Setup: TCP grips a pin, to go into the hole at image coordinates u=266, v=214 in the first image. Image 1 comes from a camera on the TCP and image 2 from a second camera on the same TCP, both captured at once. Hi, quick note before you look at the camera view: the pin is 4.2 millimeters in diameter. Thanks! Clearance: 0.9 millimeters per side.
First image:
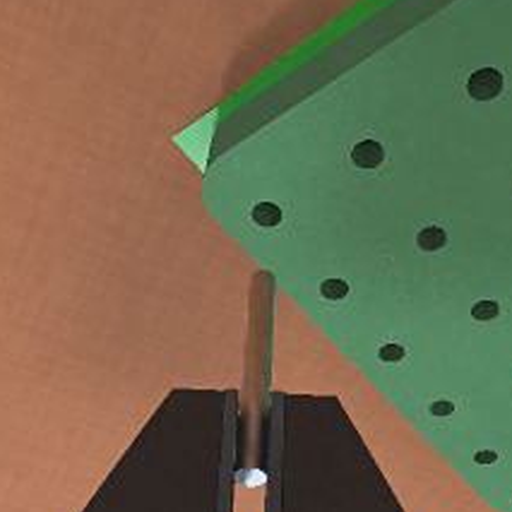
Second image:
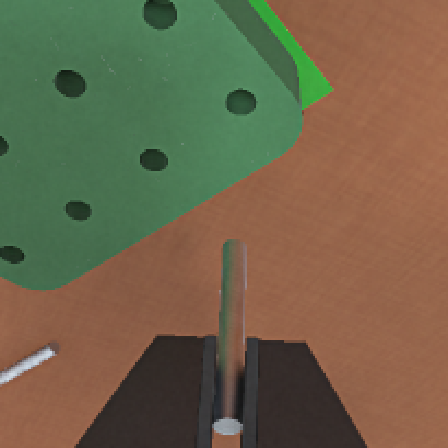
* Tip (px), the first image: (263, 279)
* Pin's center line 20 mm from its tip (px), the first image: (256, 375)
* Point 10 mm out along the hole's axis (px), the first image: (263, 246)
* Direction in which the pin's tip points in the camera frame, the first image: [0.03, -0.74, 0.67]
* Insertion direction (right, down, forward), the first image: [0.05, -0.71, 0.70]
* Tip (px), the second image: (234, 247)
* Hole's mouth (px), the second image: (240, 102)
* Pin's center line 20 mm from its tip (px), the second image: (231, 334)
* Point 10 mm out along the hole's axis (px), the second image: (241, 134)
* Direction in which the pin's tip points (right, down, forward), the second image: [0.01, -0.74, 0.67]
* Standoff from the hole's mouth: 30.1 mm
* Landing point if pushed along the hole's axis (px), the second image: (234, 141)
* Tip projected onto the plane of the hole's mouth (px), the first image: (273, 174)

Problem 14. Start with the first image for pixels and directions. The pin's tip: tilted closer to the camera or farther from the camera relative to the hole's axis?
Closer

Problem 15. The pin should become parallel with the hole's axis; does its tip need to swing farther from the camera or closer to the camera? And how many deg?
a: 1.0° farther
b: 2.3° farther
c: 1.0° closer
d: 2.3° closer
b

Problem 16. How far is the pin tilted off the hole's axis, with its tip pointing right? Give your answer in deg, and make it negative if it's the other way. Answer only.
-1.4

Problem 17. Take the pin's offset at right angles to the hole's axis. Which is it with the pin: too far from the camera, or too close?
Too close to the camera, 9.3 mm.

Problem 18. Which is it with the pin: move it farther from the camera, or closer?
Move it farther from the camera, 9.3 mm.

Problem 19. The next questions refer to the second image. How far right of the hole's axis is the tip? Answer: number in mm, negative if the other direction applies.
-1.2
